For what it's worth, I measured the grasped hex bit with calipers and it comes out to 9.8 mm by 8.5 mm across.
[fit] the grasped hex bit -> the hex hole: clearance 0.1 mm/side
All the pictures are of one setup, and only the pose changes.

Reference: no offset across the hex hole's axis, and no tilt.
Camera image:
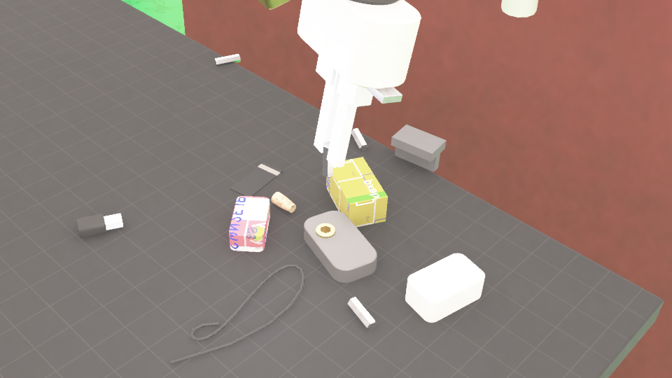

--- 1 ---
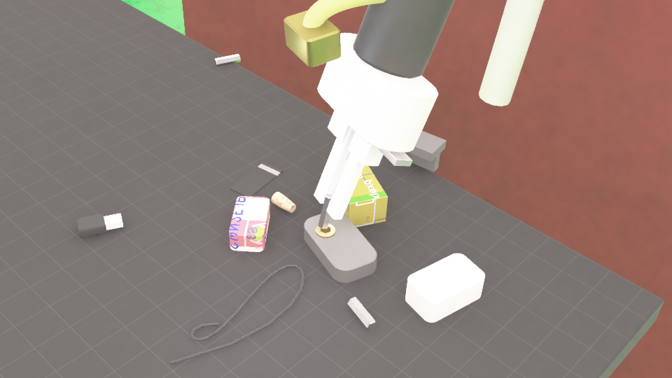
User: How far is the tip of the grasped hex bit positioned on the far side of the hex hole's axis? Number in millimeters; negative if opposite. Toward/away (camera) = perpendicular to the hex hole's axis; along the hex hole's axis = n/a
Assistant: 2

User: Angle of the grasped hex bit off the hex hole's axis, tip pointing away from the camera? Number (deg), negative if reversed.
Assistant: -14
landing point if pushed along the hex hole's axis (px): (322,227)
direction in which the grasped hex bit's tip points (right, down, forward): [-0.22, 0.89, 0.41]
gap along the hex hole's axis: 1 mm

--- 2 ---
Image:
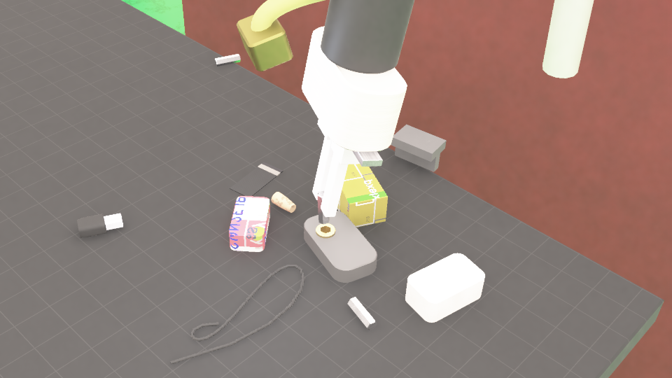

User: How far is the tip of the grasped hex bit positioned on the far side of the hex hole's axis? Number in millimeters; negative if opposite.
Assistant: -1

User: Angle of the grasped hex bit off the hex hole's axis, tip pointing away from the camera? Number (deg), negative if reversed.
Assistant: -1
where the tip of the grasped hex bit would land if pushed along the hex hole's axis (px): (323,229)
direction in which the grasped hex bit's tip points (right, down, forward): [0.03, 0.80, 0.60]
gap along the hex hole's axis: 10 mm

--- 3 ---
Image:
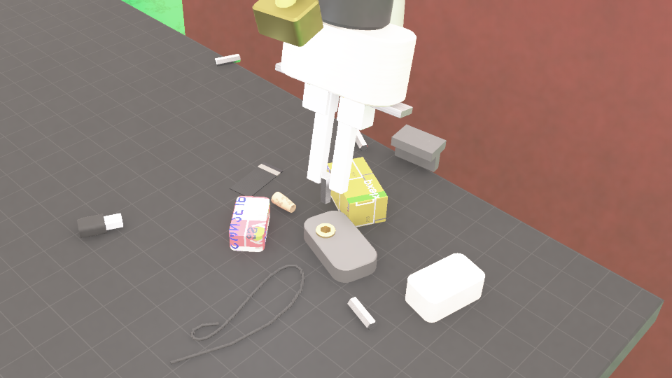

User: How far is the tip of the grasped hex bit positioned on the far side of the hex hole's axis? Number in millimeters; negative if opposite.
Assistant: 4

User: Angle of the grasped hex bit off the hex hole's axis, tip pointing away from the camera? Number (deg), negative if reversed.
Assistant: 8
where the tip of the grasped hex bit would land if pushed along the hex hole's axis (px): (324,226)
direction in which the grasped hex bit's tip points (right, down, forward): [-0.03, 0.69, 0.72]
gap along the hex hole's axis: 30 mm

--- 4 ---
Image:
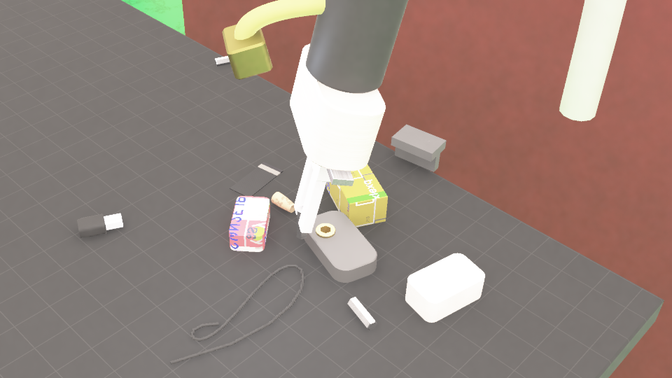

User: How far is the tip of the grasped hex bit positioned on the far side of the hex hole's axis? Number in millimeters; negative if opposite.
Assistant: -10
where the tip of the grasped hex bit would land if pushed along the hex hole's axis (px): (301,236)
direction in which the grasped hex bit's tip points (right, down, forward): [-0.05, 0.79, 0.61]
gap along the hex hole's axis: 0 mm

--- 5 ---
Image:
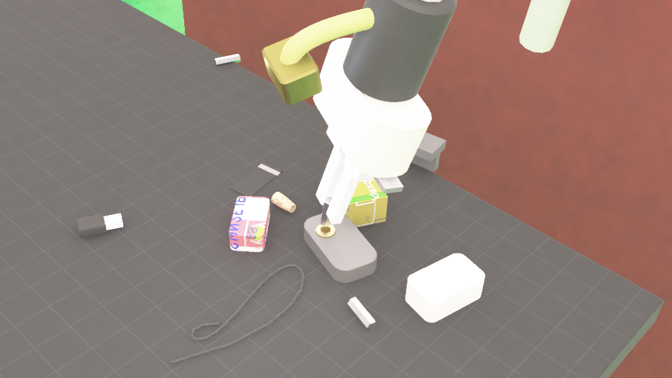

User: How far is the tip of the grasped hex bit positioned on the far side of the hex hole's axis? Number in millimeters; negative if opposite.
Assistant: 2

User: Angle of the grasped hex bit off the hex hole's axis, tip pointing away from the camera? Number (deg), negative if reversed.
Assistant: 9
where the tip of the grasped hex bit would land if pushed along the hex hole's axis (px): (325,227)
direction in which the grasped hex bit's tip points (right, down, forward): [-0.13, 0.68, 0.73]
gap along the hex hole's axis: 5 mm

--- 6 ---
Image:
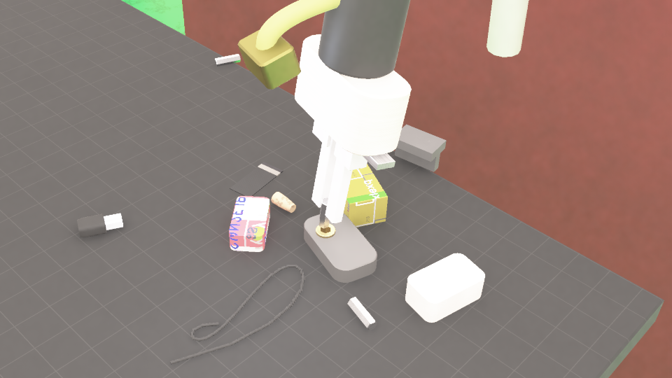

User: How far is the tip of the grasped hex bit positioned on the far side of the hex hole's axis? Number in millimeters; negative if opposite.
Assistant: 3

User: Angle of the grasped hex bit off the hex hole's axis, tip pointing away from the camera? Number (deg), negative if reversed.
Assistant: 7
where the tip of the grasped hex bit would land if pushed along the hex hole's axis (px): (323,227)
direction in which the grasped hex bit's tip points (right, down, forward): [-0.10, 0.69, 0.71]
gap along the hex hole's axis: 3 mm

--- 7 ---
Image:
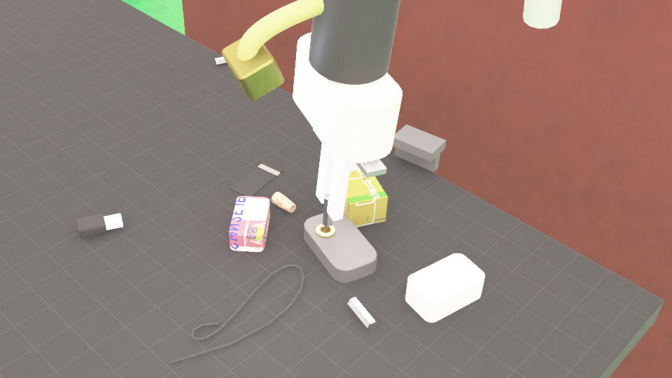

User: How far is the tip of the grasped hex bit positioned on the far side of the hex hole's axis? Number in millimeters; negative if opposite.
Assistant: -2
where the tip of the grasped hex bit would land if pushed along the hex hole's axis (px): (327,231)
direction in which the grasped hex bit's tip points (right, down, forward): [-0.05, 0.79, 0.62]
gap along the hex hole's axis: 9 mm
